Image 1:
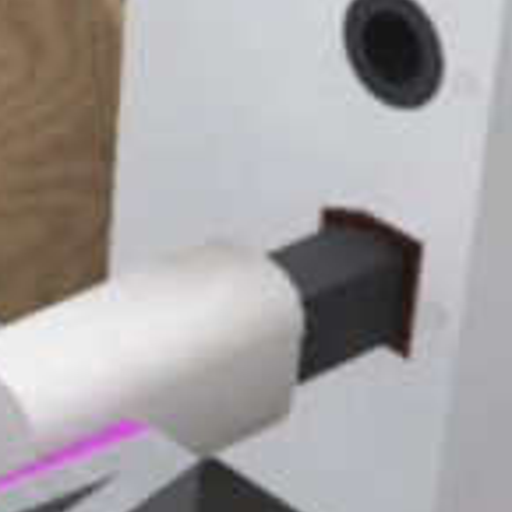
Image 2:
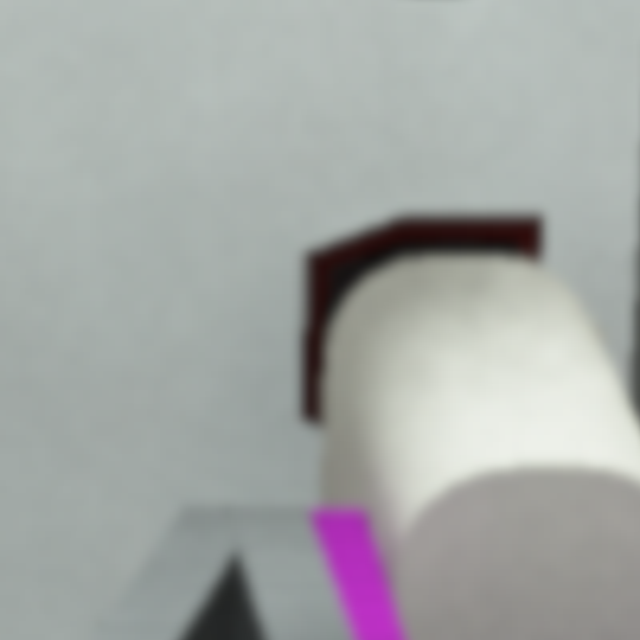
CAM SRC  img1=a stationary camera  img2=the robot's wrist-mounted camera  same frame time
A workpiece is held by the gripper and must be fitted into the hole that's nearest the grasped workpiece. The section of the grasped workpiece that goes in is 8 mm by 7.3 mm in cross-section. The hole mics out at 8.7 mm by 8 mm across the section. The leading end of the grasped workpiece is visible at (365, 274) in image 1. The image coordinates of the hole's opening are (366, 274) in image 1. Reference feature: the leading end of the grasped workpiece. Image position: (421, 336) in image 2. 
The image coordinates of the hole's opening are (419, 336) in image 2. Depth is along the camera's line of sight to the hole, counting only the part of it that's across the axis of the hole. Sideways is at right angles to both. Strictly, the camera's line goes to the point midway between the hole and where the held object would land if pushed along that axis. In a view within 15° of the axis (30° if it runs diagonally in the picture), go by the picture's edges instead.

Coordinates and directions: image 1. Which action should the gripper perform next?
It's lined up and straight, so guide it straight in.
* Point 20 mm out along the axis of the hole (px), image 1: (169, 365)
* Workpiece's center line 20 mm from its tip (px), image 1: (168, 365)
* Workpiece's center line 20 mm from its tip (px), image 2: (478, 493)
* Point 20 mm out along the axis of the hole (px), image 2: (478, 492)
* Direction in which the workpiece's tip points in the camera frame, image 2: [0.00, -0.36, 0.93]
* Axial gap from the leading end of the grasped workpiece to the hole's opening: 0 mm
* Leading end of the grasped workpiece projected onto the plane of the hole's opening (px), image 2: (420, 335)
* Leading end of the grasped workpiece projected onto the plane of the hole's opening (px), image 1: (366, 274)
